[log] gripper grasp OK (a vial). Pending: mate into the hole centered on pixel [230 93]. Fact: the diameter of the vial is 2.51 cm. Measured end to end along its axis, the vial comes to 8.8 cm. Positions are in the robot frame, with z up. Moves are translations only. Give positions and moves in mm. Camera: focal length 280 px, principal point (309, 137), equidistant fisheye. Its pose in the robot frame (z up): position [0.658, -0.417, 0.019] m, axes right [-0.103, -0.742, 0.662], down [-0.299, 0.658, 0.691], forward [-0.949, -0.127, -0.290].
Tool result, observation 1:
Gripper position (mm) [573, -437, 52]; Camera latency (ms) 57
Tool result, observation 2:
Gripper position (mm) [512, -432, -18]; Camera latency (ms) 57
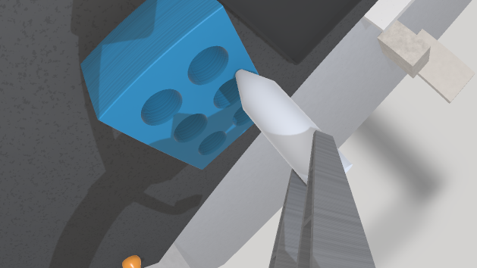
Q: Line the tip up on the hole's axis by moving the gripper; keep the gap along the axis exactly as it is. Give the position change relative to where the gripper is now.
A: [-13, 12, 0]
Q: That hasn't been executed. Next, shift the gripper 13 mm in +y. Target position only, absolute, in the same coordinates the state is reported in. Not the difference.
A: [512, -419, -18]
